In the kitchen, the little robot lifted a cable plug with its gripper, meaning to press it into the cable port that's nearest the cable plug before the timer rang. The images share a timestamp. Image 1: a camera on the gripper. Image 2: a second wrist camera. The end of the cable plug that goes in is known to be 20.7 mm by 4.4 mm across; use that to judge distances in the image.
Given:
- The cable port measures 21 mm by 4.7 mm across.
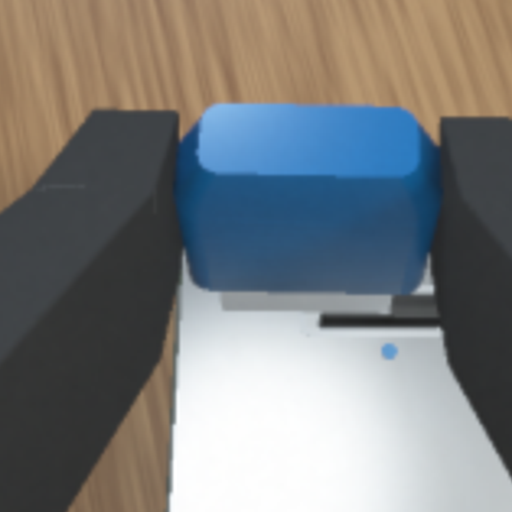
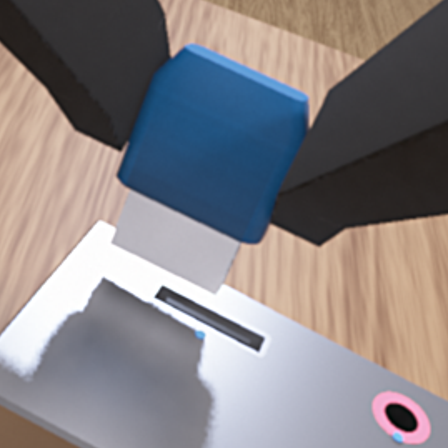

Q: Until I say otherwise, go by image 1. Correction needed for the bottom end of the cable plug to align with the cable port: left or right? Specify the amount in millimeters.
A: 11 mm right
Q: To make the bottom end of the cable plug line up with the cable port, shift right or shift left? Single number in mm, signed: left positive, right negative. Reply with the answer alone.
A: -11
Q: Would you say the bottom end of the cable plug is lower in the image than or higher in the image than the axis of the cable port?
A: Higher
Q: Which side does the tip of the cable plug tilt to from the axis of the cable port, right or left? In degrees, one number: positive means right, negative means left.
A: 2
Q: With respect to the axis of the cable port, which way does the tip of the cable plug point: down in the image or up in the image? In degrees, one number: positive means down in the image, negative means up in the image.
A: 14
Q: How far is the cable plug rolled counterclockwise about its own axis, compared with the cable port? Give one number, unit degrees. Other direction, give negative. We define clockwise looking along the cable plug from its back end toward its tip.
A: -1
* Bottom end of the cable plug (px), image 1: (305, 296)
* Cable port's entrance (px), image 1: (388, 310)
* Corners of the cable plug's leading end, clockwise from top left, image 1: (224, 278), (388, 281), (389, 314), (221, 311)
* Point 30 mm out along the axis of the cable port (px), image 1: (422, 265)
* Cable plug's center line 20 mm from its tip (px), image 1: (307, 221)
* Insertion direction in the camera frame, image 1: [-0.05, 0.39, 0.92]
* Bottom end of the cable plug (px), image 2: (165, 266)
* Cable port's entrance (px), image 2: (209, 317)
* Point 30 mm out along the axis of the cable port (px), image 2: (274, 186)
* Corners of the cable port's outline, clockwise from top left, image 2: (161, 283), (266, 337), (259, 353), (152, 297)
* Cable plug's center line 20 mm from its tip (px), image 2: (208, 165)
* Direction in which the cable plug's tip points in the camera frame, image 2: [-0.38, 0.86, 0.34]
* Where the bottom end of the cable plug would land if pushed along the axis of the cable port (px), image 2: (156, 286)
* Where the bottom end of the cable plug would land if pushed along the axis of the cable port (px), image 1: (303, 302)
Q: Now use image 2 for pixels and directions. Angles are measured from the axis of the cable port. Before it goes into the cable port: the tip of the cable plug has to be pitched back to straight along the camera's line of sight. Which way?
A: Away from the lens
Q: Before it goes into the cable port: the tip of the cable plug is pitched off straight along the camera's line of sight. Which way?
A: Toward the lens
